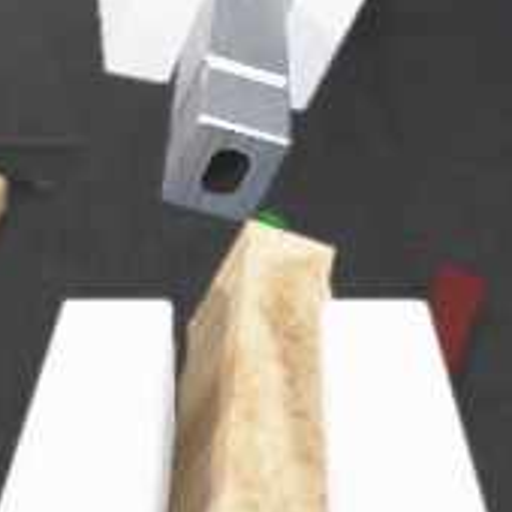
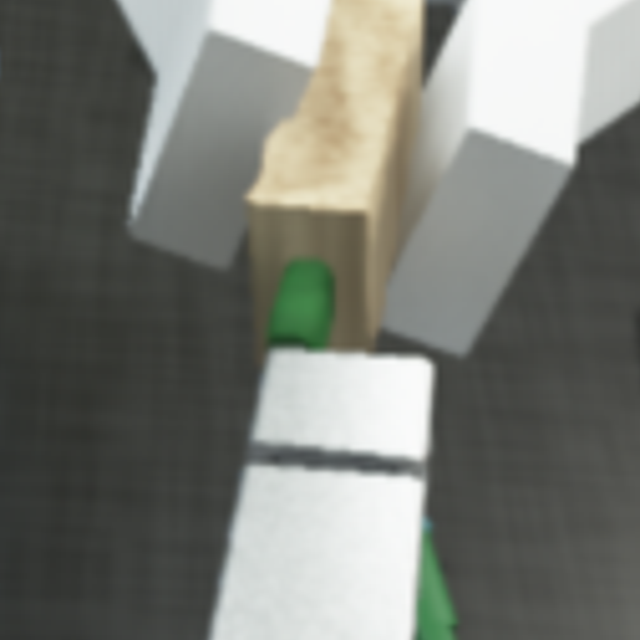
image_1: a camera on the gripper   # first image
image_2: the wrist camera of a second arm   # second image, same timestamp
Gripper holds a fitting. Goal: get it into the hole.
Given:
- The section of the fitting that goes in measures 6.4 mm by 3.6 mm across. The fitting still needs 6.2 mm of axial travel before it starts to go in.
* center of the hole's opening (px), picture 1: [225, 173]
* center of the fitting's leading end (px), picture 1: [263, 232]
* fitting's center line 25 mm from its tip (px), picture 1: [244, 463]
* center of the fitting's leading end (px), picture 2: [289, 364]
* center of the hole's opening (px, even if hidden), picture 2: [347, 431]
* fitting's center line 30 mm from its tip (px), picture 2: [360, 113]
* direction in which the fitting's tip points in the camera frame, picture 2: [-0.19, 0.54, -0.82]
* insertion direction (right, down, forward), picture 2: [-0.11, 0.51, -0.86]
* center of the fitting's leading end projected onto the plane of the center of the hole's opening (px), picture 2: [277, 429]
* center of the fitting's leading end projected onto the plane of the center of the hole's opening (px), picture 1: [263, 186]
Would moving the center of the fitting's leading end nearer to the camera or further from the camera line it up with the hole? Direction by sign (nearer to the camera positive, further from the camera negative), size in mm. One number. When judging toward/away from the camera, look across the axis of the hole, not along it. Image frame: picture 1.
+1.8
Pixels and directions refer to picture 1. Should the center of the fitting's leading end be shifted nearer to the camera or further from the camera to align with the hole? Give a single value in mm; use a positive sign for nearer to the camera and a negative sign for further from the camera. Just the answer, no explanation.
+1.8
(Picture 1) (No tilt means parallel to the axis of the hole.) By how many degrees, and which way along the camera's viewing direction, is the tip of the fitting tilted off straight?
4.0° away from the camera
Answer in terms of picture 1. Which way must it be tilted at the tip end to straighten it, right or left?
left
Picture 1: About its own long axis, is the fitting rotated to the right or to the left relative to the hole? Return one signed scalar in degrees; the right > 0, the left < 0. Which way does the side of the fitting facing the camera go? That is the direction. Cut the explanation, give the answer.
+2.0
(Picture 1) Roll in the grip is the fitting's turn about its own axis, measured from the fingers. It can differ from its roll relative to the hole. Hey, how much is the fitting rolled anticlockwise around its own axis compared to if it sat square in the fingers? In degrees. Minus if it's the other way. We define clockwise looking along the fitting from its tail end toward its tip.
-21.8
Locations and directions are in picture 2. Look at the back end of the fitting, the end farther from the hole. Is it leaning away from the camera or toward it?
Toward it
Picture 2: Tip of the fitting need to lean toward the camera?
Yes
